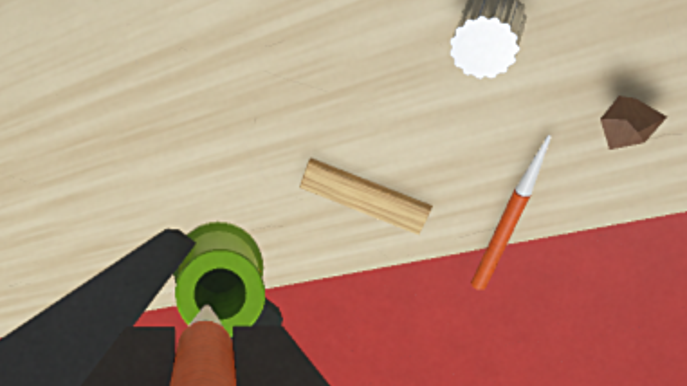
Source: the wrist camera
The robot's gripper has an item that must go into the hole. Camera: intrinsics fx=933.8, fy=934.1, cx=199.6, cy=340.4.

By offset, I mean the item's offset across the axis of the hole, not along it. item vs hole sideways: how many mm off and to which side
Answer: 2.3 mm, left
